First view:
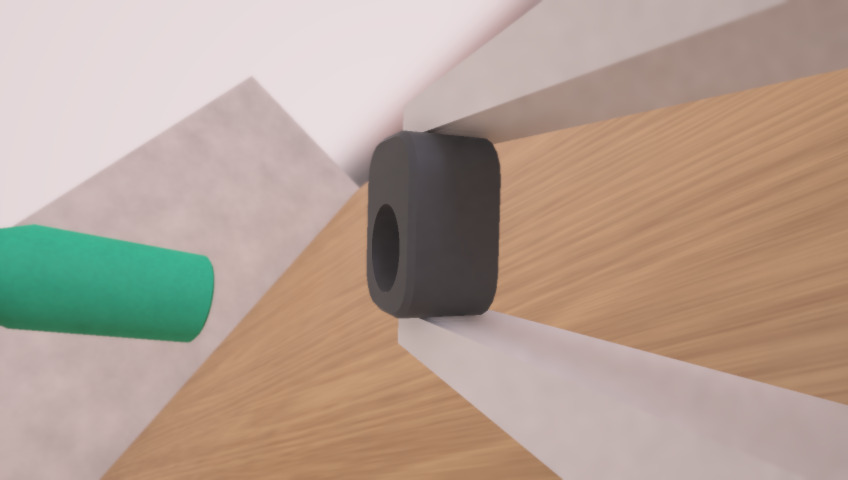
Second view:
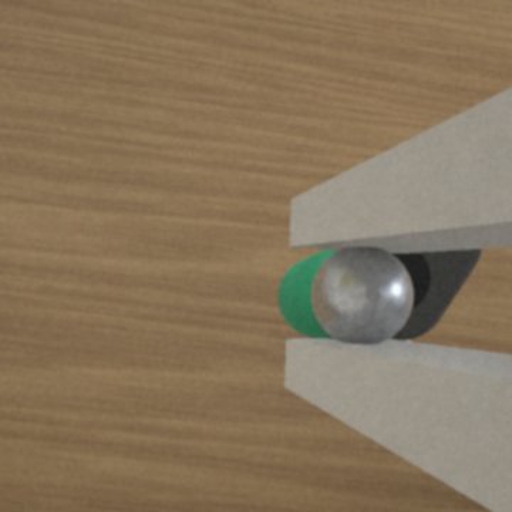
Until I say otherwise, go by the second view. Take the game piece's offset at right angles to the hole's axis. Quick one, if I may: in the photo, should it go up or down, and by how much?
Up, 4.3 mm

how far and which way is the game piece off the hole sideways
9.8 mm left

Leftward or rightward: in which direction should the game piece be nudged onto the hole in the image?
Rightward

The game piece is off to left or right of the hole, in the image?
Left

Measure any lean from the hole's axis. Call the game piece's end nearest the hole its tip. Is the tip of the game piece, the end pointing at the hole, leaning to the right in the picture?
No

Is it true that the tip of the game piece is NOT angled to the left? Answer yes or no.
no

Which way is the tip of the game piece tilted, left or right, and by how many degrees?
Left, 22 degrees
